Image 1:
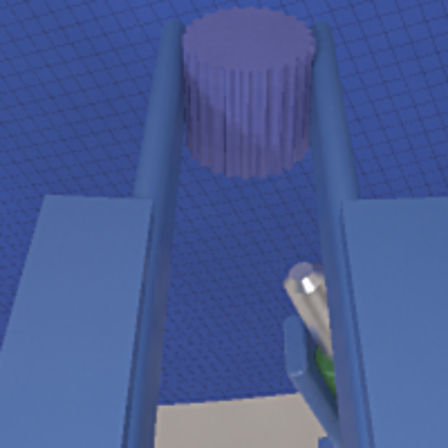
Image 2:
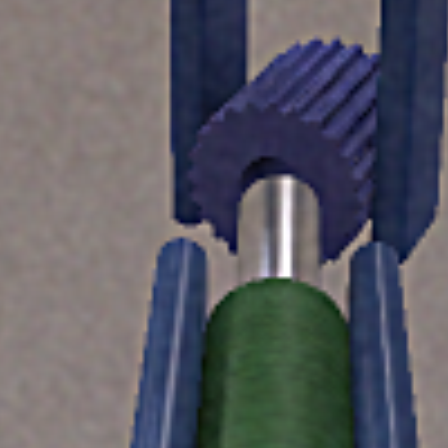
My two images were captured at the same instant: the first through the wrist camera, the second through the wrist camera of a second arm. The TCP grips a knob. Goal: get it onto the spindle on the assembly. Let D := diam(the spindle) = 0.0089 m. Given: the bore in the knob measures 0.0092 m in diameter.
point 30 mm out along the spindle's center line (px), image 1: (246, 166)
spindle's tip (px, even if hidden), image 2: (279, 204)
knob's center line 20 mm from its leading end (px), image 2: (327, 129)
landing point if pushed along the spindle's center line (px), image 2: (270, 297)
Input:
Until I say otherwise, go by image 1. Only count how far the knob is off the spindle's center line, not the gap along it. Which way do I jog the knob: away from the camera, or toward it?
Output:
toward
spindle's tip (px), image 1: (301, 271)
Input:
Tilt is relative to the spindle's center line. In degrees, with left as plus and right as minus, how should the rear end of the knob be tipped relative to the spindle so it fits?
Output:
+21°
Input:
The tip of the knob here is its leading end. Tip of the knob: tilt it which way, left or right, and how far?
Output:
21° to the right
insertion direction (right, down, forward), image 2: [0.01, 0.36, -0.93]
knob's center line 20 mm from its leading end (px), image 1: (248, 54)
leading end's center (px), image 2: (273, 189)
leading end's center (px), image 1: (247, 140)
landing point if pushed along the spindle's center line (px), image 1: (294, 233)
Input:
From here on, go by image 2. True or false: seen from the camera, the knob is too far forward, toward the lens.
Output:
False
